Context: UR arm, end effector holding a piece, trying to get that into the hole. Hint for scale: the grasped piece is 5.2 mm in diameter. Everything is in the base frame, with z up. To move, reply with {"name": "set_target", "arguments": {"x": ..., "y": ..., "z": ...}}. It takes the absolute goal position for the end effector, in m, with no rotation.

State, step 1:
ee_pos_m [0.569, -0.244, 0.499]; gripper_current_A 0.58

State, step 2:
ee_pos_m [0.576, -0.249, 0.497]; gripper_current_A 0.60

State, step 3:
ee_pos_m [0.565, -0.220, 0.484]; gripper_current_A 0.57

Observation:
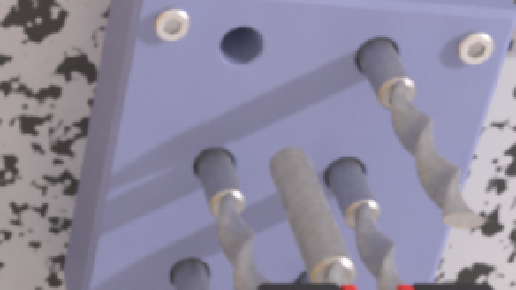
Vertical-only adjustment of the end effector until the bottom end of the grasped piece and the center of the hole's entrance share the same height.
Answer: {"name": "set_target", "arguments": {"x": 0.565, "y": -0.220, "z": 0.452}}

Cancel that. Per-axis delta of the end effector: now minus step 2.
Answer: [-0.011, 0.029, -0.013]

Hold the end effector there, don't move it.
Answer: {"name": "set_target", "arguments": {"x": 0.565, "y": -0.220, "z": 0.484}}
